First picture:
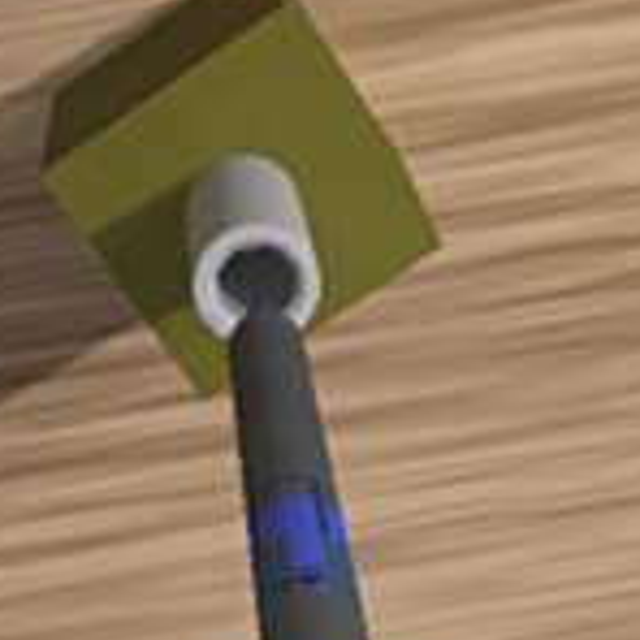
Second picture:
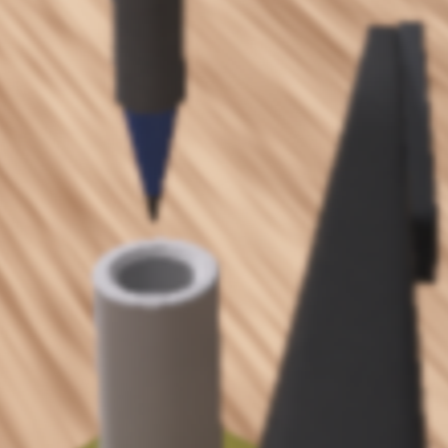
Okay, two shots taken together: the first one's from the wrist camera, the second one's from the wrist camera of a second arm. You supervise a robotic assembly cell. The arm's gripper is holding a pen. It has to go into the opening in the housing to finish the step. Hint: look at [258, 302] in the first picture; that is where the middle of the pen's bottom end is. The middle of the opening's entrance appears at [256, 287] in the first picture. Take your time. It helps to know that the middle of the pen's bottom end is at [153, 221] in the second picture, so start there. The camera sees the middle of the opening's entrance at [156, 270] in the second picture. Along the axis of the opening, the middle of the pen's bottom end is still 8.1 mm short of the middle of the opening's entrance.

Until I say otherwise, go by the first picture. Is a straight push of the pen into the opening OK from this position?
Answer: Yes. It's lined up and straight, so slide it straight in.
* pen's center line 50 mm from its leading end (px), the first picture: [278, 427]
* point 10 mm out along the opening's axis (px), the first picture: [259, 307]
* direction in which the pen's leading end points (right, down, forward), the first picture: [0.00, -0.39, 0.92]
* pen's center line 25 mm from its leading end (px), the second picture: [149, 64]
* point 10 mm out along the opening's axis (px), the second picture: [153, 209]
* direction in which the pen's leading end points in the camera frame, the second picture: [0.00, 0.93, 0.36]
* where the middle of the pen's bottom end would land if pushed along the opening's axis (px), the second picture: [155, 270]
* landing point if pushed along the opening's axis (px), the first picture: [255, 286]
